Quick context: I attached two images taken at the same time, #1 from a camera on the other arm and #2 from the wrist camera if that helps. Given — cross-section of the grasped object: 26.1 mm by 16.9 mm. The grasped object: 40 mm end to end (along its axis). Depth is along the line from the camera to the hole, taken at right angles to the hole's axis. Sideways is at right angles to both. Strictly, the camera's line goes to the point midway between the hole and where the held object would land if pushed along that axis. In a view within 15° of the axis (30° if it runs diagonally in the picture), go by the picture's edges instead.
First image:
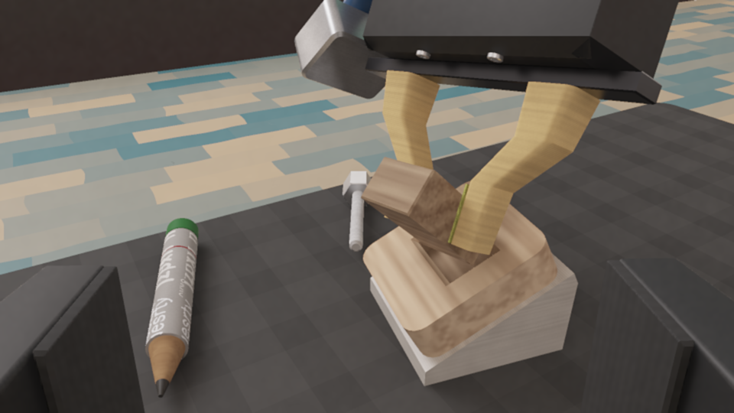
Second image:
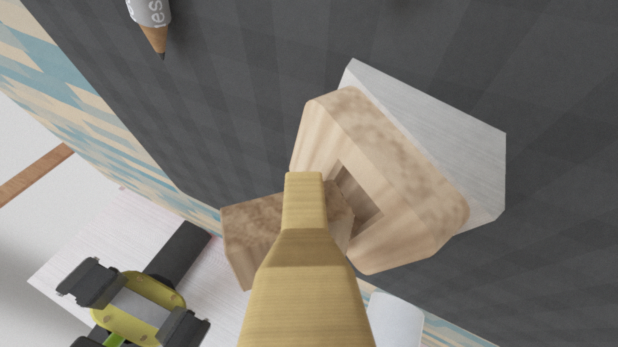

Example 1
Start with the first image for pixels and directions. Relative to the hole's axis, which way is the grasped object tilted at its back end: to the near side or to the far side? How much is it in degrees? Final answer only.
8° to the near side

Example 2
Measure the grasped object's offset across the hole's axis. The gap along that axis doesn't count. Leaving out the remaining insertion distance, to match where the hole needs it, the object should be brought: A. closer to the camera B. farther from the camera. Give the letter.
B

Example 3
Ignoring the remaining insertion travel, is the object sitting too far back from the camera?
No.

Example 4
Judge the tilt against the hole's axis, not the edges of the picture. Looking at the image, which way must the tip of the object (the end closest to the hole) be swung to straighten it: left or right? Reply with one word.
left

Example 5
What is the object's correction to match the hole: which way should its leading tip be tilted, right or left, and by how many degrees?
Left, 16 degrees

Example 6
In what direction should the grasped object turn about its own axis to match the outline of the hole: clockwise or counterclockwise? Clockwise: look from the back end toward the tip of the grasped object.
Clockwise

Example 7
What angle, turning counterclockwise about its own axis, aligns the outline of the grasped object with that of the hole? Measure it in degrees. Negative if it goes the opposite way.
-20

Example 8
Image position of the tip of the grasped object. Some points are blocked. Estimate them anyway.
(458,235)

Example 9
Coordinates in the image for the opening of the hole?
(452,244)

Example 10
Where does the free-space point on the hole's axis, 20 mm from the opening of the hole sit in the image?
(432,208)

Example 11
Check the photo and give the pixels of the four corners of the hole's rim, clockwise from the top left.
(416,239), (456,212), (492,250), (448,280)

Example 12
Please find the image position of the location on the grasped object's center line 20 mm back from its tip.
(428,211)

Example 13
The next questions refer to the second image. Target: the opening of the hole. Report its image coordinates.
(343,204)

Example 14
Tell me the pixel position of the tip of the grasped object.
(340,218)

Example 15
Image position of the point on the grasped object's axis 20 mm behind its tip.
(288,234)

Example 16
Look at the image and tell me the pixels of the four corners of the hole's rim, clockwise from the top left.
(339,165), (377,212), (347,236), (319,198)

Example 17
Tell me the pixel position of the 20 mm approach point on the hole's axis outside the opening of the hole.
(300,233)

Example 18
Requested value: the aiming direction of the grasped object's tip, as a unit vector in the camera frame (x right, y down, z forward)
[0.94, -0.23, 0.25]

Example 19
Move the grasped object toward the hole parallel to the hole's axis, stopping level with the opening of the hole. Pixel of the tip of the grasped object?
(347,213)

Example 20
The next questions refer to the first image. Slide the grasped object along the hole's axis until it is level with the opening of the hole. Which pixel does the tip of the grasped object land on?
(462,242)

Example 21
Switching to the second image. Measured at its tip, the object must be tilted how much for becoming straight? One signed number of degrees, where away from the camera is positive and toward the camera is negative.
+7°

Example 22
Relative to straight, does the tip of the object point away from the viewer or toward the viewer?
toward

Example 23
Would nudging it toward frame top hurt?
No

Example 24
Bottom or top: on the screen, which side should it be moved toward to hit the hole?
top
